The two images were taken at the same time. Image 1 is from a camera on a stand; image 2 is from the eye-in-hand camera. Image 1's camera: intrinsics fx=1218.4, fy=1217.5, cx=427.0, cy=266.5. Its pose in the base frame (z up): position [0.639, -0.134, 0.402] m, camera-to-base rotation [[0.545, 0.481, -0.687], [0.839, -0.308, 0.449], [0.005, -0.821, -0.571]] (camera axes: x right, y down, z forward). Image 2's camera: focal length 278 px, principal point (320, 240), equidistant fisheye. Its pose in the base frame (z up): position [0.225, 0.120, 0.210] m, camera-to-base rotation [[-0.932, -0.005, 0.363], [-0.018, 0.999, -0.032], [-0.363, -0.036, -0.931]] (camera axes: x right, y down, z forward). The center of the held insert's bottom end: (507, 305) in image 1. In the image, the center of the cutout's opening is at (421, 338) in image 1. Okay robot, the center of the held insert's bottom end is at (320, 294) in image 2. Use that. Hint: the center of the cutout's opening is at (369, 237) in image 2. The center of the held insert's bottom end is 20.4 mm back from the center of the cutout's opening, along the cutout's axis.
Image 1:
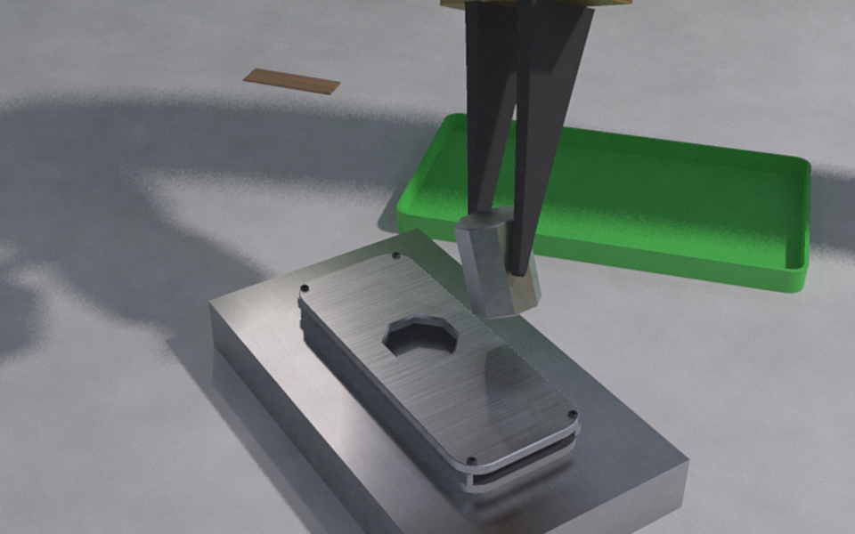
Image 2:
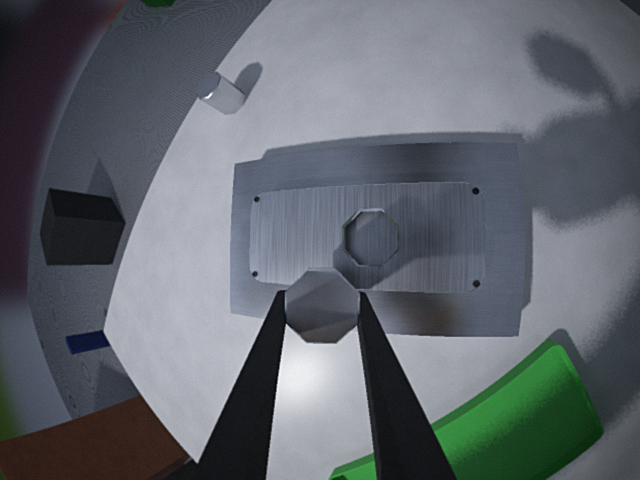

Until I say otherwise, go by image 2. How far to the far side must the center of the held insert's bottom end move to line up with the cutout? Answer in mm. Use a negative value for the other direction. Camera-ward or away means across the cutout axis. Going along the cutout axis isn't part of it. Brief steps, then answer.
Image 2: leading end at (320, 294), cutout at (369, 237)
Image 1: leading end at (507, 305), cutout at (421, 338)
Let g be the gap along the axis, d the offset away from image 2's camera, and s the offset downward in image 2
s ≈ 27.3 mm
In image 2 it looks 19.1 mm out along the axis: 0.2 g + 0.89 d - 0.41 s = 19.1
In image 1 it looks 14.9 mm out along the axis: 0.79 g - 0.44 d + 0.43 s = 14.9
Solving: g = 20.4 mm, d = 29.5 mm
Answer: -29.5

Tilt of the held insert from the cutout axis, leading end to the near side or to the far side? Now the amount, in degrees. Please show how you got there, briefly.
Leading end at (320, 294)
30 mm back along its center line: (321, 303)
If it were straight, that would be at (297, 303)
The difference has a component of 21.8 px to the near side
At about 1.98 px/mm, that's 21.8 / 1.98 = 11.0 mm
Its tail end leans asin(11.0 / 30) = 22° that way, so its leading end points to the far side
Answer: Far side, 22°

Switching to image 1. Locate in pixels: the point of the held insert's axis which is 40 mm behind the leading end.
(490, 224)

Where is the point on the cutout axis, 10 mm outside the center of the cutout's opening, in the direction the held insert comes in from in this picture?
(421, 321)

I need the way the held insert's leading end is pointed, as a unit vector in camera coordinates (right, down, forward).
[0.22, 0.93, 0.29]

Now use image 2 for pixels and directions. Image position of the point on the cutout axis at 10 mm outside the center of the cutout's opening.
(366, 236)

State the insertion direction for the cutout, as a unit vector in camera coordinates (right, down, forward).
[0.36, 0.04, 0.93]

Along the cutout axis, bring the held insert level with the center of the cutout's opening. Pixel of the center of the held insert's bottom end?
(332, 289)

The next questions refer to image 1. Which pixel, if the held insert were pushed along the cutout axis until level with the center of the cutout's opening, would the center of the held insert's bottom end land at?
(505, 340)
